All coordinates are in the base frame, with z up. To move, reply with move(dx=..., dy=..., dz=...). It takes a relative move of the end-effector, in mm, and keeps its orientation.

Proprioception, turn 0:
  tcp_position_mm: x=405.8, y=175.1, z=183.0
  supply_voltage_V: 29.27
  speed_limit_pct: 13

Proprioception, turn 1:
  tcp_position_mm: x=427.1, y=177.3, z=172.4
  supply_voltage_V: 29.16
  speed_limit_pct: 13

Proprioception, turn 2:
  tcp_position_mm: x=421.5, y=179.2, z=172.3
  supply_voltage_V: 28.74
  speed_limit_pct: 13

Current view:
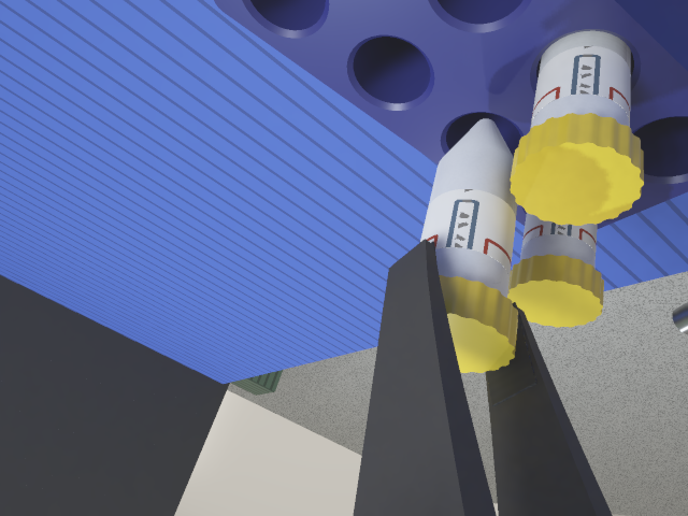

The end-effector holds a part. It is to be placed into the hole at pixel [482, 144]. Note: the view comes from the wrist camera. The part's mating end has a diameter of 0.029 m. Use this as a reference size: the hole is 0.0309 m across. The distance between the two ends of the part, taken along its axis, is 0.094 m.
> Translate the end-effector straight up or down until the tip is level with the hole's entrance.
move(dx=0.0, dy=0.0, dz=-8.4)
